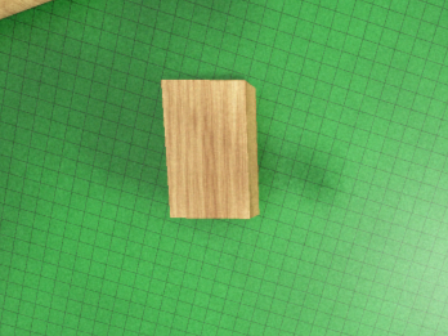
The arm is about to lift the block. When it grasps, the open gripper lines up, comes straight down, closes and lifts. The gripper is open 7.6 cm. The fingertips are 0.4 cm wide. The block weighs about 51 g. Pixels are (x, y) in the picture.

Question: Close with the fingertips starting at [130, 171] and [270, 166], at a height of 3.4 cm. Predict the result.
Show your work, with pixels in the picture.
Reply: Way in: clear.
Between the pads: nothing. They close 0.8 cm short of it.
Answer: The fingers miss it, and close on air.
